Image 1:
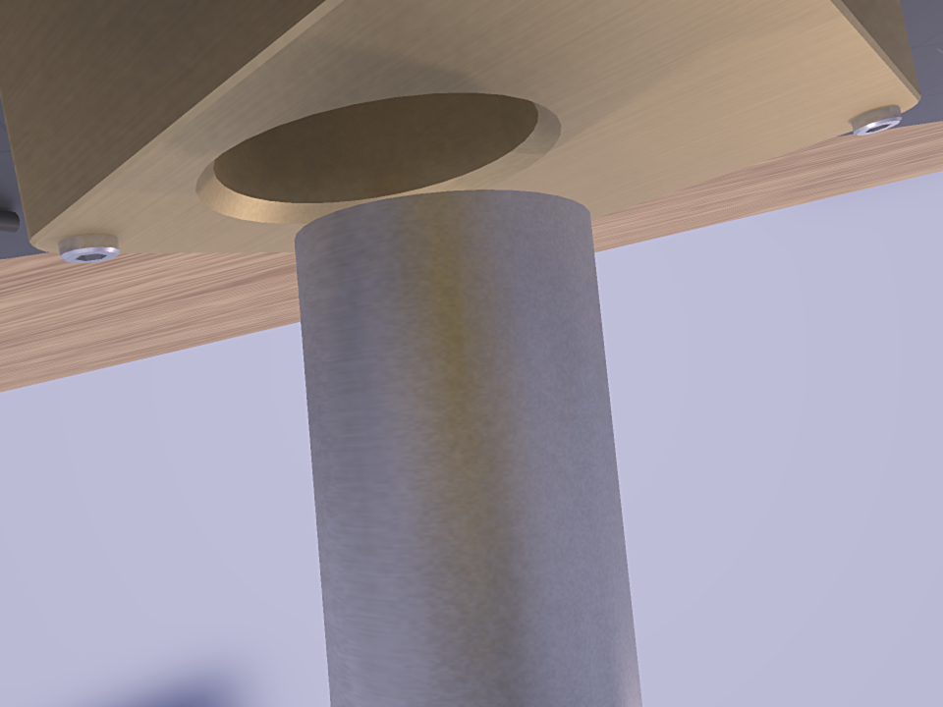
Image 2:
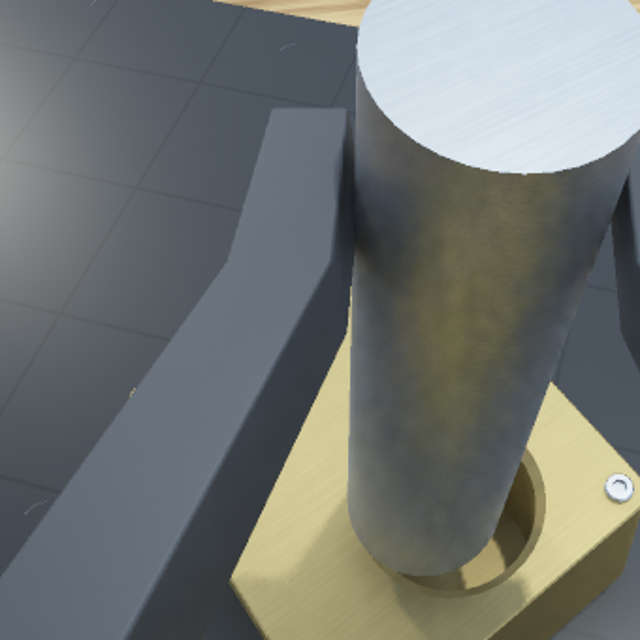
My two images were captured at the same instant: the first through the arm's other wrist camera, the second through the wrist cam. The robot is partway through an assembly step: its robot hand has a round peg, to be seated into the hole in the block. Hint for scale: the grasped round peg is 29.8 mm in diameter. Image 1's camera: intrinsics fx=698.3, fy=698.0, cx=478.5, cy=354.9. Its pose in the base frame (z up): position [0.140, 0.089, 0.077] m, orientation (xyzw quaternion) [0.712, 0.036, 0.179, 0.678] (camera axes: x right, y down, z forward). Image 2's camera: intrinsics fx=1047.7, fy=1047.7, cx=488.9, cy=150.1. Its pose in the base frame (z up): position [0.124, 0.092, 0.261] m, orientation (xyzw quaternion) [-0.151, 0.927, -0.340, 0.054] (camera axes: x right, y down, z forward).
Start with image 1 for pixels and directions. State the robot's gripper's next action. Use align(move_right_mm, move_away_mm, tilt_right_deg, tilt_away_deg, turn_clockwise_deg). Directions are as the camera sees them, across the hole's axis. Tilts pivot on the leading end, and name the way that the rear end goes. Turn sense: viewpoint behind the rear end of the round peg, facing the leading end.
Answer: align(-4.7, 2.9, 7, 2, 0)
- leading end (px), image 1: (444, 235)
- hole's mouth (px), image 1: (385, 171)
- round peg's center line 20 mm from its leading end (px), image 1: (462, 430)
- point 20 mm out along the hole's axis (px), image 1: (423, 355)
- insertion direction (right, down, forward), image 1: [-0.21, -0.98, 0.02]
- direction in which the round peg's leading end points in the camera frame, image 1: [-0.09, -0.99, 0.06]
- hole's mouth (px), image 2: (451, 500)
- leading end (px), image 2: (425, 496)
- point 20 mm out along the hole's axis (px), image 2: (448, 458)
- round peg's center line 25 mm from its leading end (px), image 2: (434, 447)
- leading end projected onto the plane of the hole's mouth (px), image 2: (427, 512)
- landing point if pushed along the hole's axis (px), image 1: (427, 154)
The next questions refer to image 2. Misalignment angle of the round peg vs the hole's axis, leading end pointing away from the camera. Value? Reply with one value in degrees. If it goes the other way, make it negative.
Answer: 4
